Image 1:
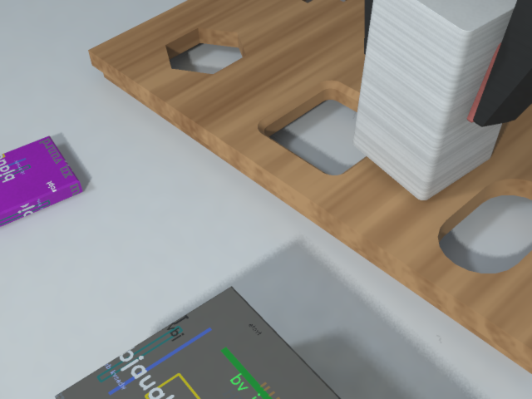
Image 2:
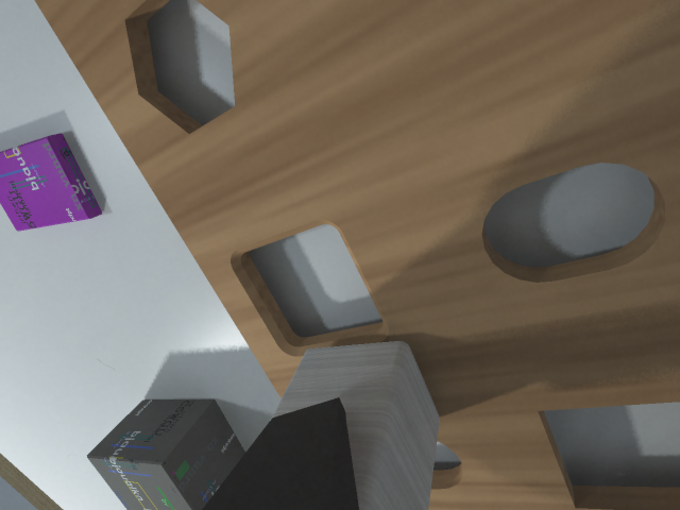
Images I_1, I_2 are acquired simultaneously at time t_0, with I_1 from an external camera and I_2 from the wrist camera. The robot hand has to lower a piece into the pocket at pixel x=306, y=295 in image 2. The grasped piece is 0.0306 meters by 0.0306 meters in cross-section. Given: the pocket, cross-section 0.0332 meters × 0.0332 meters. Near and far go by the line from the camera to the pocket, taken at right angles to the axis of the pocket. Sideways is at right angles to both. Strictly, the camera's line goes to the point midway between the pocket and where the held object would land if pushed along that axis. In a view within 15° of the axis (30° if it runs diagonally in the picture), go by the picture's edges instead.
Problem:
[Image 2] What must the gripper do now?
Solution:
Tilt the piece's rear end 4° to the left and 4° toward the viewer, pivoting on its tip. Turn it 5° anticlockwise, as seen from its rear end. Move the piece 27.5 mm to the left and 14.0 mm toward the viewer. Then guide it straight in.
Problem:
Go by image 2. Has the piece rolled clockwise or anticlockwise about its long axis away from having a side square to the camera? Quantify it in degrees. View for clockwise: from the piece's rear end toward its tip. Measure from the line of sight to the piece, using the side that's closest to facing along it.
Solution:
32° anticlockwise
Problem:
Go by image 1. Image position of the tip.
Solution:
[421, 149]
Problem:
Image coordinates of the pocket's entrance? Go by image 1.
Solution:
[332, 124]
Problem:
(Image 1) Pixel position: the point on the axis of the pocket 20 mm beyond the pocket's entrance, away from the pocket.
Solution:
[332, 73]
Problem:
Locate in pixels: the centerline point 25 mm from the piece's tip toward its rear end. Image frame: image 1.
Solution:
[436, 85]
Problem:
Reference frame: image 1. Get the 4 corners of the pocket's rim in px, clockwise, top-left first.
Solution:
[259, 126], [329, 81], [405, 122], [334, 174]
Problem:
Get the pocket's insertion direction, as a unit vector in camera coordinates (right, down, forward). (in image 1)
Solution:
[0.05, 0.71, 0.70]
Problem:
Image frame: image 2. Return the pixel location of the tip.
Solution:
[372, 385]
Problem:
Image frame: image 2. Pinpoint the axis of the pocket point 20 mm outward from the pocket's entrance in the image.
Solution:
[270, 341]
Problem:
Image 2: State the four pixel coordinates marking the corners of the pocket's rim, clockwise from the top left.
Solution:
[232, 258], [330, 223], [385, 335], [287, 352]
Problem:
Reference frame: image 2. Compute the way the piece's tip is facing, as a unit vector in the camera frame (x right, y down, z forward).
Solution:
[0.30, -0.54, 0.79]
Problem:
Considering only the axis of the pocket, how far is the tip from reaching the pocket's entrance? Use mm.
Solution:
2.7 mm
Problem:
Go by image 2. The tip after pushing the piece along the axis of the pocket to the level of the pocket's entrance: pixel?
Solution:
[374, 378]
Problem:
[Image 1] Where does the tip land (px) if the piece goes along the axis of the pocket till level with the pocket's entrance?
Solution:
[420, 155]
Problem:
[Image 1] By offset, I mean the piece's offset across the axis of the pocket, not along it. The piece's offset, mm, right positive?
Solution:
27.9 mm
